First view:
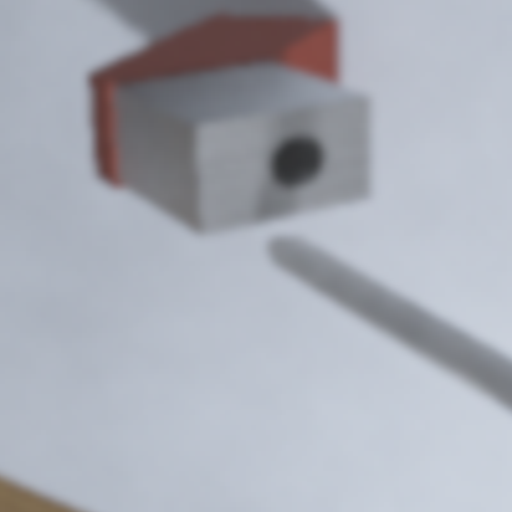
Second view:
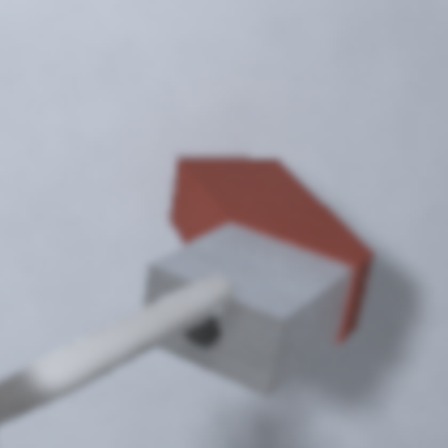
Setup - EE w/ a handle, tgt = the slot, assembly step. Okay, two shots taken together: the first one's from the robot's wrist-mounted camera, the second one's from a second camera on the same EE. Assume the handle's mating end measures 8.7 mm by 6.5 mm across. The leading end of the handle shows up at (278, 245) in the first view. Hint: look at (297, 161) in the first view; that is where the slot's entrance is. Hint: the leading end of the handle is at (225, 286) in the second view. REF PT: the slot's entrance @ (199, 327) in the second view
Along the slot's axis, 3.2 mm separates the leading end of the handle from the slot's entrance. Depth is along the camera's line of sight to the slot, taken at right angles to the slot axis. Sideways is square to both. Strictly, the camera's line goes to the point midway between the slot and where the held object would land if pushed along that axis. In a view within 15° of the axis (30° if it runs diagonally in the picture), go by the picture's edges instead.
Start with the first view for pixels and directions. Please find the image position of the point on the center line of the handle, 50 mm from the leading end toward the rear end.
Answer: (437, 341)

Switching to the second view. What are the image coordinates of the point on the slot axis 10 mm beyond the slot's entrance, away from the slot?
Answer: (176, 341)

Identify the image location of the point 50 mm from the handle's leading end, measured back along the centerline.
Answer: (95, 355)

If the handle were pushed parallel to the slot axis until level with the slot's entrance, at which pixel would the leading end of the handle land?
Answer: (232, 282)

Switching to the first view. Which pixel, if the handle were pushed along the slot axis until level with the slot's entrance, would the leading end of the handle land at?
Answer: (270, 240)

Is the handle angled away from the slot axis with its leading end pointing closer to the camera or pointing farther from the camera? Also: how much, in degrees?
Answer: Closer, 1°

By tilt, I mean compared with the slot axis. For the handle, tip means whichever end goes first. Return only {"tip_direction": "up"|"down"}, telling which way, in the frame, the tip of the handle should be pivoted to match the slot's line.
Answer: {"tip_direction": "down"}

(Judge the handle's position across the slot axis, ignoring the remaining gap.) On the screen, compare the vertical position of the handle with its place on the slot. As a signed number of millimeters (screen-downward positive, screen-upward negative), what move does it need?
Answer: -16 mm

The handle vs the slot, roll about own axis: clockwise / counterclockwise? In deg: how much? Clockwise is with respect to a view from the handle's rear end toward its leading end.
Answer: Unclear from this view: somewhere between 26° clockwise and 3° counterclockwise. A closer look or another angle would help.

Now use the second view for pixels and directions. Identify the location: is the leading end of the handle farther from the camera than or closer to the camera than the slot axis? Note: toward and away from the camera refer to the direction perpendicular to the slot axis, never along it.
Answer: Closer

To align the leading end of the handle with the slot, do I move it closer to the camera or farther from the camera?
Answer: Farther
